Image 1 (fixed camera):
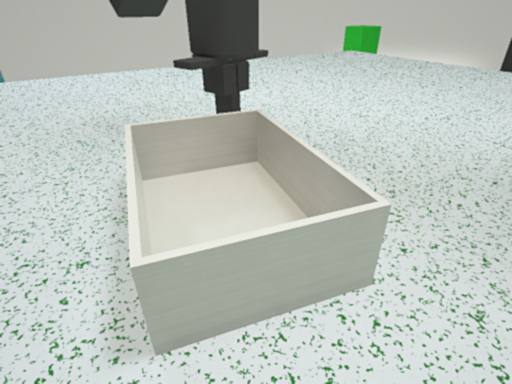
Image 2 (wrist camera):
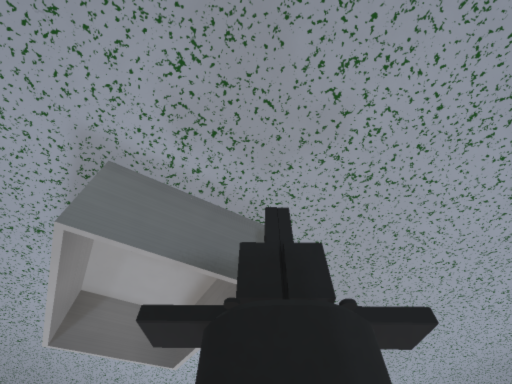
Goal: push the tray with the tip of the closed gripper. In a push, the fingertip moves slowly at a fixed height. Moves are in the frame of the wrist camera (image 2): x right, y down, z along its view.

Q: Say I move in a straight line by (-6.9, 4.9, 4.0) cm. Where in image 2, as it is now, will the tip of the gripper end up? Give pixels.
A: (169, 288)

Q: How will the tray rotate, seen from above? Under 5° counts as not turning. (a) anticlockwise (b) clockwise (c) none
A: c

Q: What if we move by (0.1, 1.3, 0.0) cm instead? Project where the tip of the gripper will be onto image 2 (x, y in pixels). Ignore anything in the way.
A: (277, 247)

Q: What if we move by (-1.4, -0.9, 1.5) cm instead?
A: (248, 205)

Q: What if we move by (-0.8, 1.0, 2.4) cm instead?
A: (258, 234)

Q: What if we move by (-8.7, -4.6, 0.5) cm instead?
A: (113, 136)
